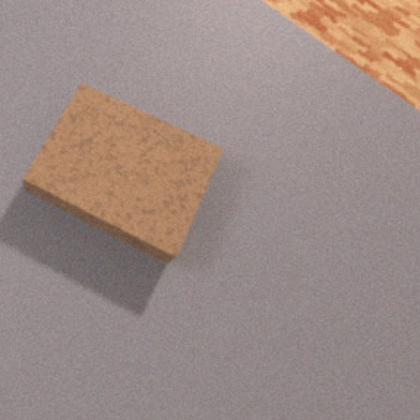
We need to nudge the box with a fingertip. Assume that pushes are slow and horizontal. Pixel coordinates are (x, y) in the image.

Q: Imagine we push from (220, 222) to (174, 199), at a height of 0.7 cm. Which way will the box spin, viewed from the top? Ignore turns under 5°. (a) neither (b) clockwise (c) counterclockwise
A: a
